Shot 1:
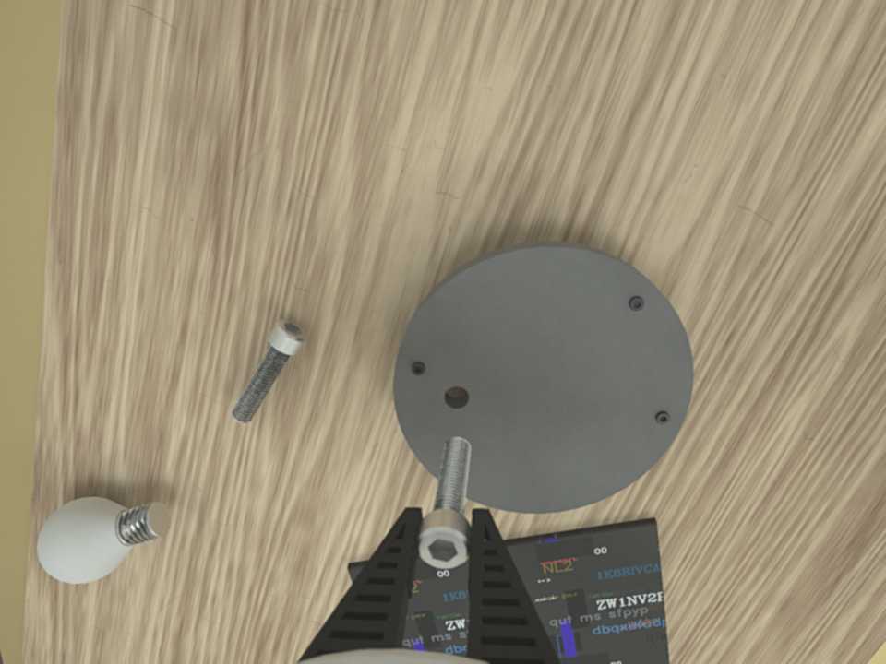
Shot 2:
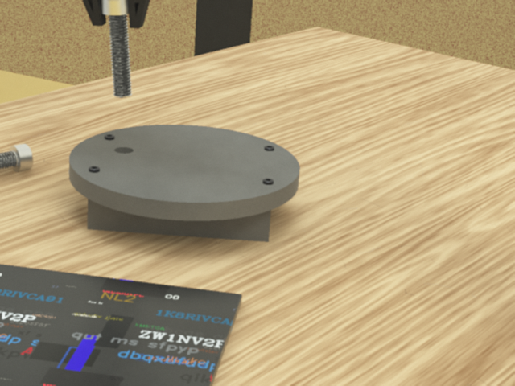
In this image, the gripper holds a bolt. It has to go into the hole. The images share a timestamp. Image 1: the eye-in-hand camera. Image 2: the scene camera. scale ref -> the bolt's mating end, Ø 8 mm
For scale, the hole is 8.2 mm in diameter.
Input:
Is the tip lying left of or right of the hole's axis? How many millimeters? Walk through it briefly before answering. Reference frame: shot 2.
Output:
Tip at (122, 95), hole at (123, 150)
Gap along the axis ≈ 25.1 mm
Pushed straight in, it lands at (121, 152)
Its miss has a component of 2.4 px left
Scale that way ≈ 2.35 px/mm
Offset = 2.4 / 2.35 = 1.0 mm
Answer: 1.0 mm left

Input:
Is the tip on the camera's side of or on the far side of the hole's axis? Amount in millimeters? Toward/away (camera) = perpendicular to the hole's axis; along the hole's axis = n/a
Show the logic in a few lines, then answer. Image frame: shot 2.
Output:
Shot 2: tip at (122, 95), hole at (123, 150)
Shot 1: tip at (457, 447), hole at (456, 397)
Let g be the gap along the axis, d the offset away from shot 2's camera, and s the offset to the right in shot 2
s ≈ -1.0 mm
In shot 2 it looks 22.8 mm out along the axis: 0.94 g + 0.33 d = 22.8
In shot 1 it looks 14.5 mm out along the axis: 0.47 g - 0.8 d - 0.37 s = 14.5
Solving: g = 25.2 mm, d = -2.8 mm
Answer: 2.8 mm to the camera's side

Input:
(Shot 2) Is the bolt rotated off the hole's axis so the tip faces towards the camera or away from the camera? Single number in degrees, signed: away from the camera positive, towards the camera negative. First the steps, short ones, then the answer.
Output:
Tip at (122, 95)
30 mm back along its center line: (118, 24)
If it were straight, that would be at (124, 25)
The difference has a component of 0.4 px away from the camera
At about 0.54 px/mm, that's 0.4 / 0.54 = 0.7 mm
Its back end leans asin(0.7 / 30) = 1° that way, so its tip points towards the camera
Answer: -1

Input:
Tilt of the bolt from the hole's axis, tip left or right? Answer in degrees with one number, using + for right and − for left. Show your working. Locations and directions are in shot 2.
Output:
Tip at (122, 95)
30 mm back along its center line: (118, 24)
If it were straight, that would be at (124, 25)
The difference has a component of 6.1 px left
At about 2.46 px/mm, that's 6.1 / 2.46 = 2.5 mm
Its back end leans asin(2.5 / 30) = 5° that way, so its tip points right
Answer: +5
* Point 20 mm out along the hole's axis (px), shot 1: (456, 429)
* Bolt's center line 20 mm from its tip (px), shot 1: (451, 490)
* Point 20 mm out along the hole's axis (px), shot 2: (124, 105)
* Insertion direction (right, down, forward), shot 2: [-0.06, 0.93, 0.36]
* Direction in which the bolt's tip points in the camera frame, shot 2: [0.02, 0.94, 0.35]
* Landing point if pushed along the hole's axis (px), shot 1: (457, 405)

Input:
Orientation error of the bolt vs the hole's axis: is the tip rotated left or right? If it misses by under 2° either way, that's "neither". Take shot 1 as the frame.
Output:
Right

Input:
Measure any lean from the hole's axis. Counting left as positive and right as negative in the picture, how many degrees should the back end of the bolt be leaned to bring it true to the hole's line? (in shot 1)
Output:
-5°
